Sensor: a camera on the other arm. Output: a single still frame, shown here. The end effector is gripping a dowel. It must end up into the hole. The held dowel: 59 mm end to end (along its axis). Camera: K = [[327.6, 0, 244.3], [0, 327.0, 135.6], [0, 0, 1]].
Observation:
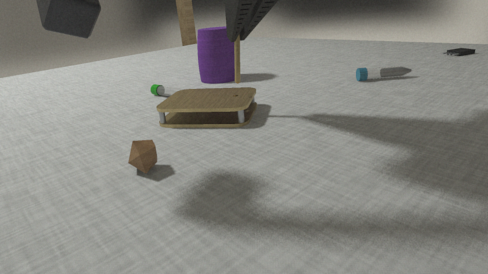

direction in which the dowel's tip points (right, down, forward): [0.01, 0.95, 0.32]
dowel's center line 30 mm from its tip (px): [237, 47]

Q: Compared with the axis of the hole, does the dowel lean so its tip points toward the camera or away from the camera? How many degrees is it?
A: toward, 3.9°
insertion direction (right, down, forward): [0.08, 0.92, 0.38]
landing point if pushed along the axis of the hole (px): [238, 96]
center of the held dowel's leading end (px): [237, 83]

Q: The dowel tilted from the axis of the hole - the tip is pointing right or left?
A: left

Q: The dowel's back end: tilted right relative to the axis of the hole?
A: yes
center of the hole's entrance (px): [235, 95]

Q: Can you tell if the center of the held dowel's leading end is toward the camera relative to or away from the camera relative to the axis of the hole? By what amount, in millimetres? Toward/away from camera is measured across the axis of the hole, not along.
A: Unclear from this view: probably between 12.0 mm toward and 2.0 mm away. A closer look or another angle would help.
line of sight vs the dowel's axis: 80.5°
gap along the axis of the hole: 11.6 mm

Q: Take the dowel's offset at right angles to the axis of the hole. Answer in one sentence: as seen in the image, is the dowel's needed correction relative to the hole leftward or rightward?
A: Its needed correction is leftward.

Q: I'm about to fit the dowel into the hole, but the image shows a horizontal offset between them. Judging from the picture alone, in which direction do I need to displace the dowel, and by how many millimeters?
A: Left, 2.7 mm.
